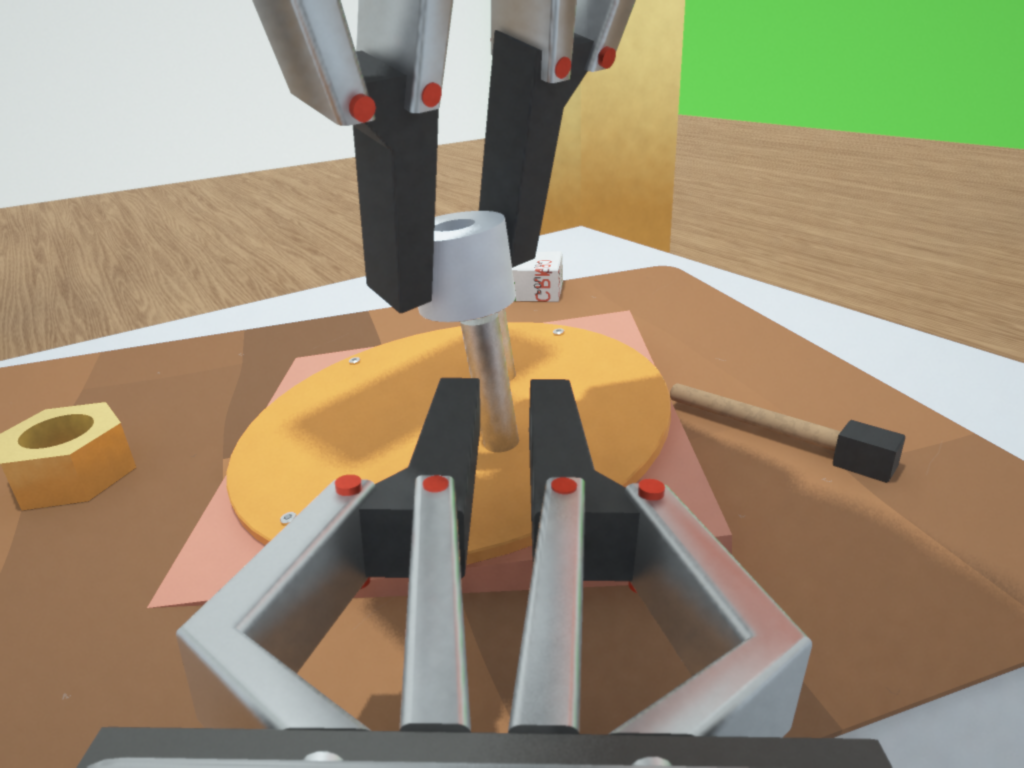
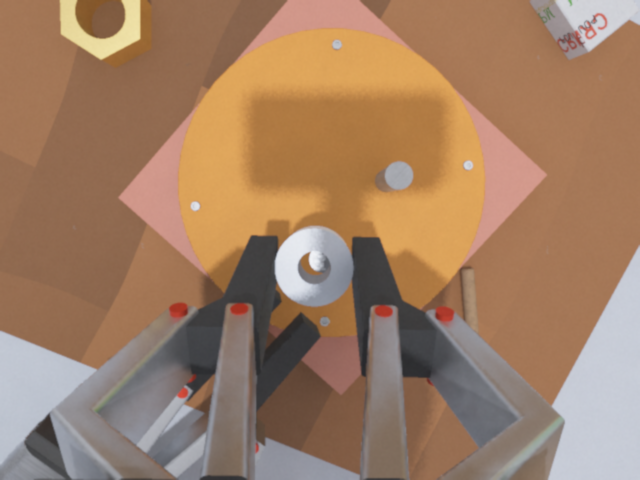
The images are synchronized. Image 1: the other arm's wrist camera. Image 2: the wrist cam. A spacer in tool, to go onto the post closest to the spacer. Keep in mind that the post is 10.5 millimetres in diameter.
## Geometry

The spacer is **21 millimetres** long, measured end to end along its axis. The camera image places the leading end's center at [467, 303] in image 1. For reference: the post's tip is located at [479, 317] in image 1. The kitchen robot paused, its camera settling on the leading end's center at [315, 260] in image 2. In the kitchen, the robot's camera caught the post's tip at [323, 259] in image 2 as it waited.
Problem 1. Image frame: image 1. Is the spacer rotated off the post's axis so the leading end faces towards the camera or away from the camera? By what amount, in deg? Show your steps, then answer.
Leading end at [467, 303]
20 mm back along its center line: [454, 228]
If it were straight, that would be at [453, 228]
The difference has a component of 0.1 px away from the camera
At about 1.01 px/mm, that's 0.1 / 1.01 = 0.1 mm
Its tail end leans asin(0.1 / 20) = 0° that way
=> 0°

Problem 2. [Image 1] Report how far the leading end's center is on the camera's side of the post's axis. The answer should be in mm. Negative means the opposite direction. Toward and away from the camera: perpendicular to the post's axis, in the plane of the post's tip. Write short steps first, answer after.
Leading end at [467, 303], post at [479, 317]
Gap along the axis ≈ 5.1 mm
Pushed straight on, it lands at [470, 321]
Its miss has a component of 2.2 px towards the camera
Scale that way ≈ 1.39 px/mm
Offset = 2.2 / 1.39 = 1.6 mm
=> +1.6
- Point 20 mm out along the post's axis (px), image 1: [465, 244]
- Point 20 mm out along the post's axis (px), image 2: [322, 265]
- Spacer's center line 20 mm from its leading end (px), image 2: [314, 267]
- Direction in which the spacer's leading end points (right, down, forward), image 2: [0.01, -0.07, 1.00]
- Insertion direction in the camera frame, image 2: [0.02, -0.07, 1.00]
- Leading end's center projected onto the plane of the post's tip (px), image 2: [315, 258]
